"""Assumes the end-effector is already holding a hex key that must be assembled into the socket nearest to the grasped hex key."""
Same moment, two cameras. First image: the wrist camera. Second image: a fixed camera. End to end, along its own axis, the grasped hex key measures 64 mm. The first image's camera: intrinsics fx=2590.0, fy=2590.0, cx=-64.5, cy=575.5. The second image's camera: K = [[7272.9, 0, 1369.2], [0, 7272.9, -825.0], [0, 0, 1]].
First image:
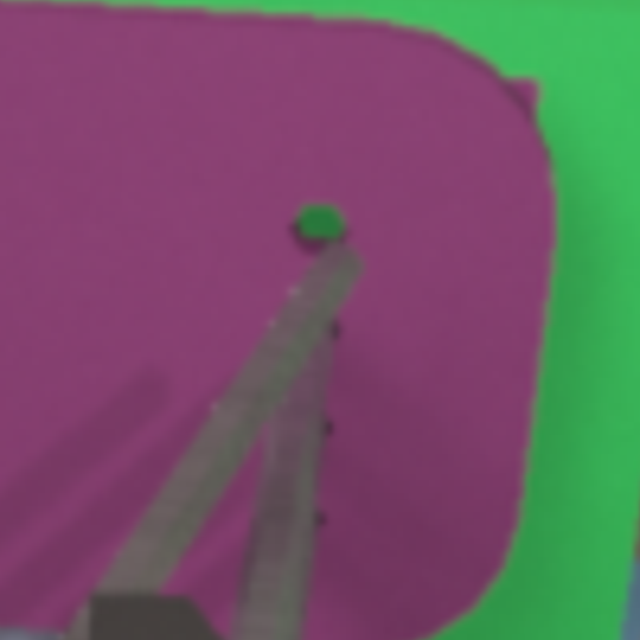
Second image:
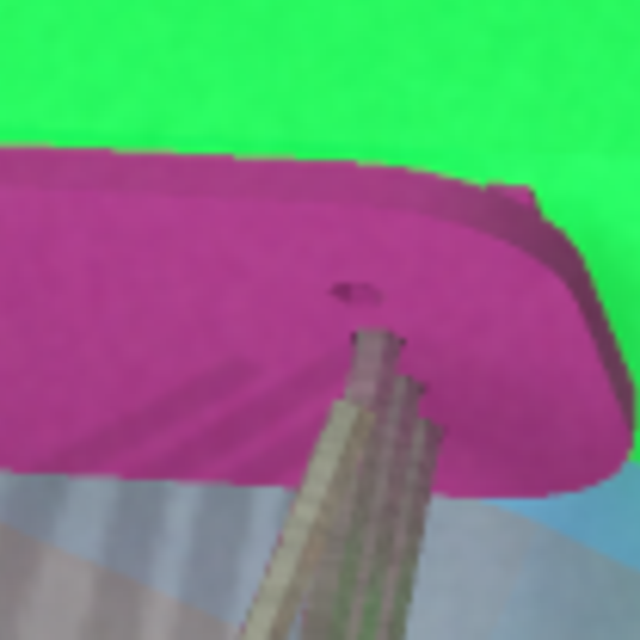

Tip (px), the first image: (340, 261)
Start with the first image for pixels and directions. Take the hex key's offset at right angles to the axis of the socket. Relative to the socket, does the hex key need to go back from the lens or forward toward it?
Back from the lens, 2 mm.
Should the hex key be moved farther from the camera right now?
Yes
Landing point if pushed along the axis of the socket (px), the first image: (348, 211)
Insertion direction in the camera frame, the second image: [0.10, -0.82, 0.56]
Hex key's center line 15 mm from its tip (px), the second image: (269, 619)
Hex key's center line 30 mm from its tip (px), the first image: (174, 517)
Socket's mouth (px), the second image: (357, 294)
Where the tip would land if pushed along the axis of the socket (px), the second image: (378, 285)
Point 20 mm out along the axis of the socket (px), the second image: (303, 573)
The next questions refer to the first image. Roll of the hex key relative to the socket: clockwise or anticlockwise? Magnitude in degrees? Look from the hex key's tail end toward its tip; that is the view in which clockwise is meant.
Unclear from this view: somewhere between 9° clockwise and 23° anticlockwise. I'd look again from closer, or from another side.
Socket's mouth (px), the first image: (319, 230)
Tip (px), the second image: (355, 405)
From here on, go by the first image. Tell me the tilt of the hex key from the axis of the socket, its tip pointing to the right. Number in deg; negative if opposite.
13
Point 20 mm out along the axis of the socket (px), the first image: (297, 355)
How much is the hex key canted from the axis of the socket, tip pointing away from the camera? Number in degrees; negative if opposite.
-8
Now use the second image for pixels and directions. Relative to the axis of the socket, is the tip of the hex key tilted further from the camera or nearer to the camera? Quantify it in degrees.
Nearer, 10°
